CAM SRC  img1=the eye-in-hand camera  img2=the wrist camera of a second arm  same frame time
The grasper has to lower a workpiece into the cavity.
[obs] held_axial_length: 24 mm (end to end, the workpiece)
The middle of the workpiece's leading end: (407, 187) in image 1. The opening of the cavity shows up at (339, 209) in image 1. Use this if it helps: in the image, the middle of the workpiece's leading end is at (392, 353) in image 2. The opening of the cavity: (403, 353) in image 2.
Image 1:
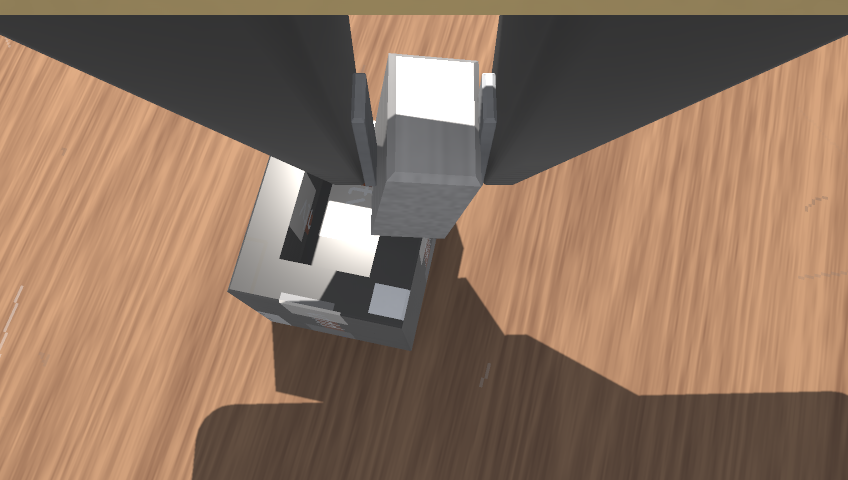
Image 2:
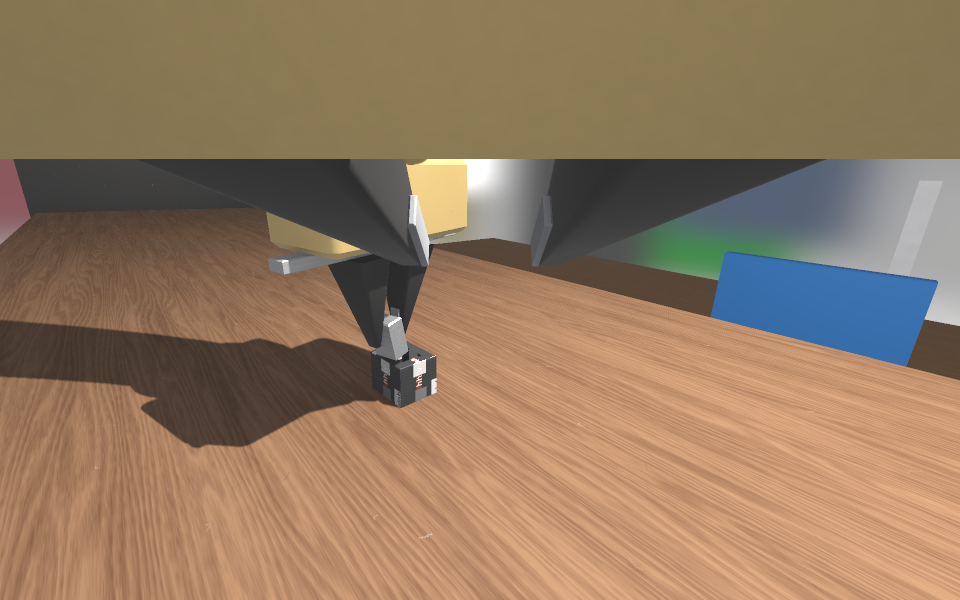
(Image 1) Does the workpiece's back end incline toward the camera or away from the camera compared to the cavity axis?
Toward

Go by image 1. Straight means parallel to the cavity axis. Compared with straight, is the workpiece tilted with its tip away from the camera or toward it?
It's tilted with its tip away from the camera.

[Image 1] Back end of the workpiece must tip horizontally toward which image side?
Left

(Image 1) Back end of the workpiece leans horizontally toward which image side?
Right

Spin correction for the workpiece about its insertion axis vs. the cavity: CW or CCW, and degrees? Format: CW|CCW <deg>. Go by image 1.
CW 12

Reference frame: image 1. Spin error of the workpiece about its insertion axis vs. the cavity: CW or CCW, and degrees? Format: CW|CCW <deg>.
CCW 12

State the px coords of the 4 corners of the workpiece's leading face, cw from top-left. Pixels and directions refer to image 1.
(378, 141), (437, 145), (437, 234), (376, 231)

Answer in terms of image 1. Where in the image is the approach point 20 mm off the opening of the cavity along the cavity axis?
(313, 153)

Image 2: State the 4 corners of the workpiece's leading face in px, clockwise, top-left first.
(379, 355), (389, 347), (406, 352), (396, 360)

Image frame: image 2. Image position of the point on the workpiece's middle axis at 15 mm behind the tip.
(387, 332)

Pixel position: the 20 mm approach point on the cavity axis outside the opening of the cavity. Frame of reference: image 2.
(402, 323)

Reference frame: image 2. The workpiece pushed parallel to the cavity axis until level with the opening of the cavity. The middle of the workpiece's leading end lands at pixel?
(393, 360)

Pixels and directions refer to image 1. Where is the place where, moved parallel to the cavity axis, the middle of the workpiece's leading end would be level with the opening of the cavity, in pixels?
(409, 197)

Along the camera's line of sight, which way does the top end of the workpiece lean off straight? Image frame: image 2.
Toward the camera

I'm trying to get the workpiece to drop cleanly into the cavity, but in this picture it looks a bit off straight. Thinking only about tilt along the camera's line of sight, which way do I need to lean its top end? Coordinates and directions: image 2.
Away from the camera
